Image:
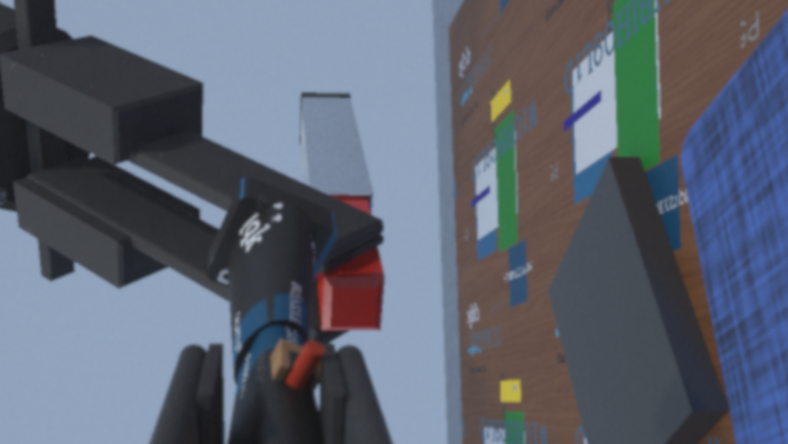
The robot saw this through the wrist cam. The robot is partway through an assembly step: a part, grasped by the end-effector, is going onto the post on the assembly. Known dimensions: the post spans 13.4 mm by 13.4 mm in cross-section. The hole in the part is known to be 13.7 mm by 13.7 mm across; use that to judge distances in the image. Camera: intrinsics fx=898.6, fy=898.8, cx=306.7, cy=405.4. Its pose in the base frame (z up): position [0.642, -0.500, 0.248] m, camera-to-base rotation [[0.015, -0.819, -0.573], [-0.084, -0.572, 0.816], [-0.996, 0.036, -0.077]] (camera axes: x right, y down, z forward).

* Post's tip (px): [353, 307]
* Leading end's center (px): [270, 234]
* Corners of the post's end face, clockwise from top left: [331, 287], [377, 287], [374, 327], [330, 327]
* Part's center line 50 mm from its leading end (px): [270, 385]
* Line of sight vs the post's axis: 29°
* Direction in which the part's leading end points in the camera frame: [-0.03, -0.65, 0.76]
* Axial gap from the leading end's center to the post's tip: 2.0 mm
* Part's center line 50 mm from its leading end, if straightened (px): [270, 362]
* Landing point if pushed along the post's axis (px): [270, 230]
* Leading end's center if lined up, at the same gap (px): [354, 312]
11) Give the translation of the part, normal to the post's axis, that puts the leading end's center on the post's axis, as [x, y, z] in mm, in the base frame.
[-18.5, -1.0, -18.2]
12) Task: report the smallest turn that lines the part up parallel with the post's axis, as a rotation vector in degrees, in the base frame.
[0, 0, 5]
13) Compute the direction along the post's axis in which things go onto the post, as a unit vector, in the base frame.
[0.00, 1.00, -0.05]
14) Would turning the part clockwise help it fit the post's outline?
No.
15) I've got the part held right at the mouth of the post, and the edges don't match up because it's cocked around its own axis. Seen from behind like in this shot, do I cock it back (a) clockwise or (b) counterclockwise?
b
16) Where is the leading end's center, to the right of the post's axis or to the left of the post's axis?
Left
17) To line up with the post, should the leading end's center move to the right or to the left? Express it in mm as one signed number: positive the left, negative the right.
-16.4
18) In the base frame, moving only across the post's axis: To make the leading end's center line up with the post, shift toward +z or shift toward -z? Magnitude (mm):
-z, 18.2 mm
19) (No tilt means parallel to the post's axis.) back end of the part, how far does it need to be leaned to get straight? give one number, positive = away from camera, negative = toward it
-5°
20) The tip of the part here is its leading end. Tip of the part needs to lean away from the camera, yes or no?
Yes
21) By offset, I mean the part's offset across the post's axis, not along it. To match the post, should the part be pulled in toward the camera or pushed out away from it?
Pushed out
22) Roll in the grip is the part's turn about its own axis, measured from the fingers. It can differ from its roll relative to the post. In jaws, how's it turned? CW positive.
+23°
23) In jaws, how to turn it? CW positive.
-23°
